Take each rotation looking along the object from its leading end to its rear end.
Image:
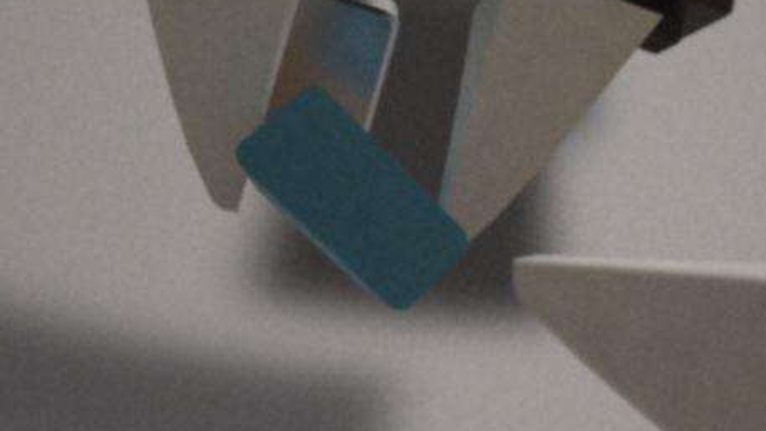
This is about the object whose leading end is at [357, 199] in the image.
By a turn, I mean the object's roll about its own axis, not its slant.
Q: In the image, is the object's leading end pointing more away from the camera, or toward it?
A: toward
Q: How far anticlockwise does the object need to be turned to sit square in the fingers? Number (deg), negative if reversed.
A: 32
